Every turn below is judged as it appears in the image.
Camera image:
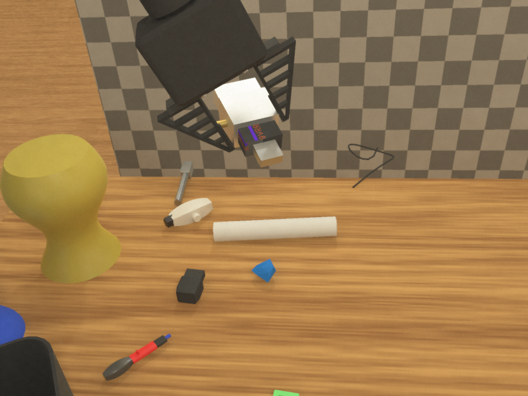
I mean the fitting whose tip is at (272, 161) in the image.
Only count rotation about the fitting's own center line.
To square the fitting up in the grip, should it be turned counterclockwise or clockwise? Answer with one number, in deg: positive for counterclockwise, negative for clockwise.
+25

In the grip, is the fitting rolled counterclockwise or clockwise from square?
Clockwise
